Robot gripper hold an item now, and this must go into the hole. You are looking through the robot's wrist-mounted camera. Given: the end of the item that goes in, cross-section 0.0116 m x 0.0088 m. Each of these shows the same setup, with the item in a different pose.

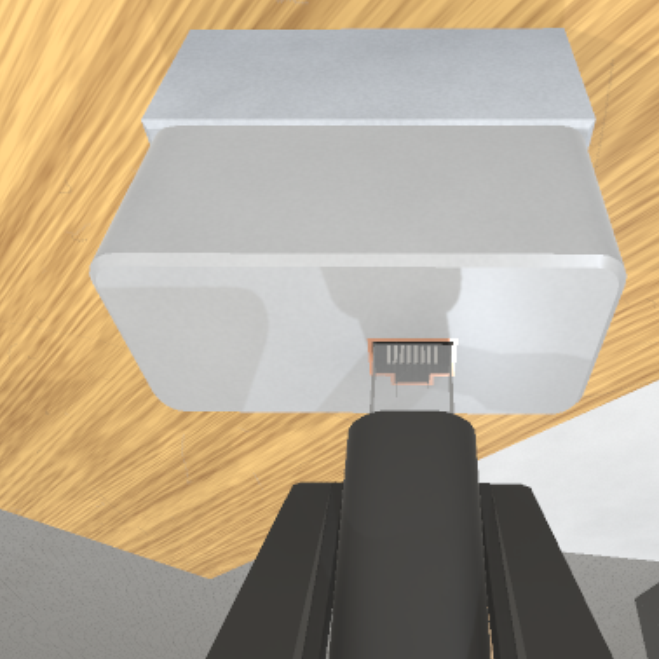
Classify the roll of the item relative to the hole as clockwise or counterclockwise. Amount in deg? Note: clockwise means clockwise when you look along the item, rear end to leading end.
0°
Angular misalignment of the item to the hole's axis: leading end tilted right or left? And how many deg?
0°
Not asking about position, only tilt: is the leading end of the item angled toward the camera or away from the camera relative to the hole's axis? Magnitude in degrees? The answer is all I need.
0°
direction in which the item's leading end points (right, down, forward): [0.02, -0.82, 0.58]
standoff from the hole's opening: 0.2 mm

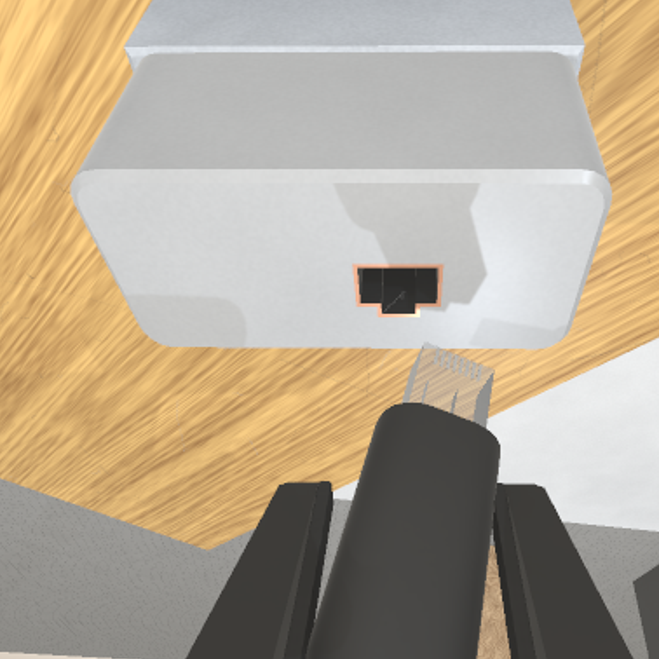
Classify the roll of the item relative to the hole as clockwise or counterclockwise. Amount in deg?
clockwise, 19°
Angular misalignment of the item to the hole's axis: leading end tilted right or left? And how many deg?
right, 10°
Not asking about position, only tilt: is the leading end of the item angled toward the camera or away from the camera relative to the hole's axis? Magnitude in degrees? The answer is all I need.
away, 7°
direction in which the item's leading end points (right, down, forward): [0.20, -0.75, 0.64]
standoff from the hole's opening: 9.3 mm

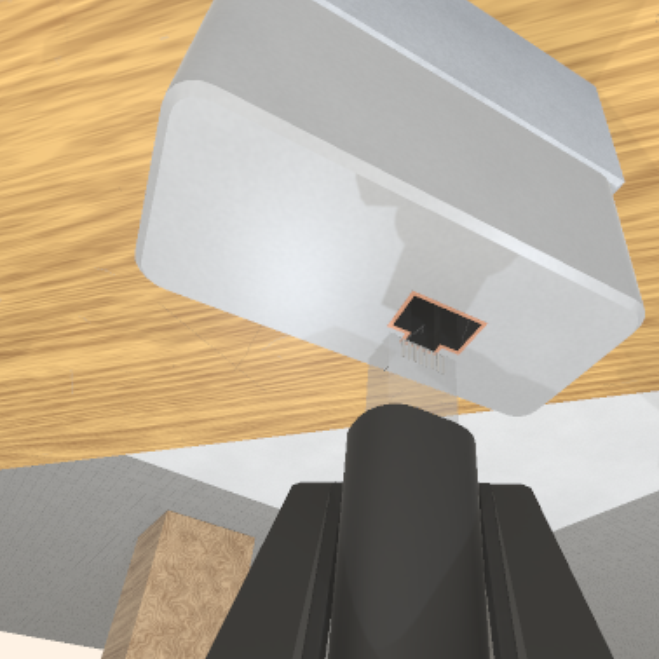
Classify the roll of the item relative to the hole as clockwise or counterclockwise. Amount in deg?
clockwise, 3°
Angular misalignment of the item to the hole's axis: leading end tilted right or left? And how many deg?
left, 1°
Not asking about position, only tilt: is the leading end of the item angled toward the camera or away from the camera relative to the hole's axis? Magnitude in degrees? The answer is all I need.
away, 1°
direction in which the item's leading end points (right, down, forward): [0.02, -0.82, 0.58]
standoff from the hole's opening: 5.9 mm
